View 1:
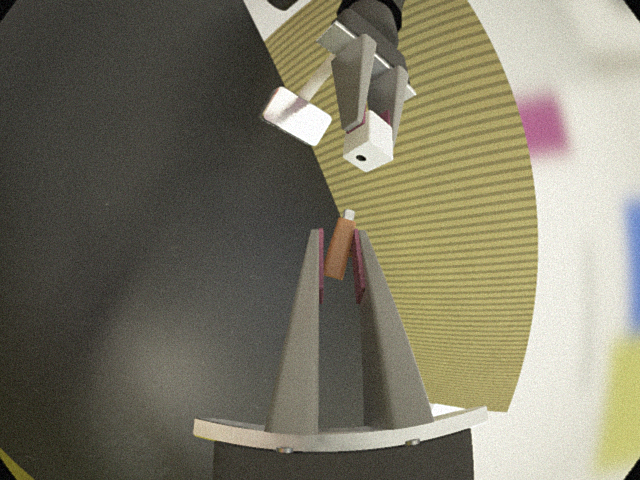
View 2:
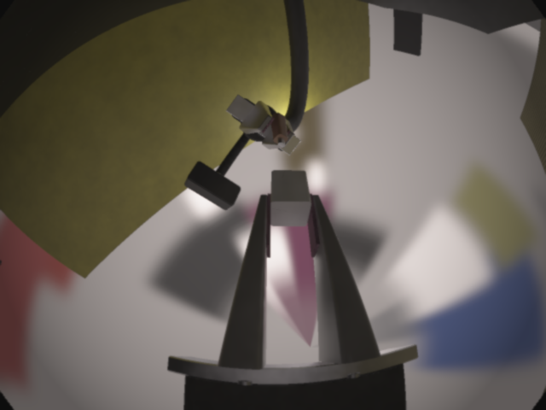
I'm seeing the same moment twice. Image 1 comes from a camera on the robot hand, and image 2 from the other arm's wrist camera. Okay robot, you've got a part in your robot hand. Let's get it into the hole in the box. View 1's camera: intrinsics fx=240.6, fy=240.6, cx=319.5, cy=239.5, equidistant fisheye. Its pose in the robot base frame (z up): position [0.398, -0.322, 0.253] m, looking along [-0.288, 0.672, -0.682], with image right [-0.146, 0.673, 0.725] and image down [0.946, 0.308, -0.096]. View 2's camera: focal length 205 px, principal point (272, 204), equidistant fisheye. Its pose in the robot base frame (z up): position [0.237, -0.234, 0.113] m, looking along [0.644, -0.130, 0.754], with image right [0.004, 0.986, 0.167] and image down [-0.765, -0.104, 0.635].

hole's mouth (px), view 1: (361, 158)
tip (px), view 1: (349, 211)
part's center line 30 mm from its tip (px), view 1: (332, 273)
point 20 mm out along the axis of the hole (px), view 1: (358, 191)
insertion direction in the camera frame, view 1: [0.14, -0.94, 0.30]
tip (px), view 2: (281, 145)
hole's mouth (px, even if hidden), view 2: (284, 179)
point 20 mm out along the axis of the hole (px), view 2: (283, 158)
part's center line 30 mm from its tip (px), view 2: (277, 119)
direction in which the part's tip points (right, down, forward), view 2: [0.06, 0.85, -0.53]
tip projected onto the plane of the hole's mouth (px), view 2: (282, 174)
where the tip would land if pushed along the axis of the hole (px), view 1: (354, 159)

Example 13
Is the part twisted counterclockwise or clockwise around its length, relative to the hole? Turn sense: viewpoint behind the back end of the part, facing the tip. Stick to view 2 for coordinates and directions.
counterclockwise

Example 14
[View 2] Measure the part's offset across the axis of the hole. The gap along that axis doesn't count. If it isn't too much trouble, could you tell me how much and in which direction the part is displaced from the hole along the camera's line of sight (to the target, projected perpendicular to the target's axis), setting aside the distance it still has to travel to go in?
4 mm toward the camera

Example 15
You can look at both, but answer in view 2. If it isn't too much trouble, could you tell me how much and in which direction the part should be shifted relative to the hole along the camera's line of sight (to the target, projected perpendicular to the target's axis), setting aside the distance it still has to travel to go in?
4 mm away from the camera

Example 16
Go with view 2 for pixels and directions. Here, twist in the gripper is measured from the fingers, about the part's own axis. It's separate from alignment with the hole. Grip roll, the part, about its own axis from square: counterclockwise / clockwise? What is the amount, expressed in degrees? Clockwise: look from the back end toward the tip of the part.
Can't tell exactly from this view: somewhere between 12° clockwise and 15° counterclockwise. I'd look again from closer, or from another side.

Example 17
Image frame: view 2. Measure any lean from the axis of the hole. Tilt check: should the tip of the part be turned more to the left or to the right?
left

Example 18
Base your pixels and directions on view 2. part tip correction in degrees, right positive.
-3

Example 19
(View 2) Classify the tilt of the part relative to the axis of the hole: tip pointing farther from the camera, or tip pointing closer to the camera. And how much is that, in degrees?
farther, 9°

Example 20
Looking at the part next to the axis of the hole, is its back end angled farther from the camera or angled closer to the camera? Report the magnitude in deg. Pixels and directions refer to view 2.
closer, 9°
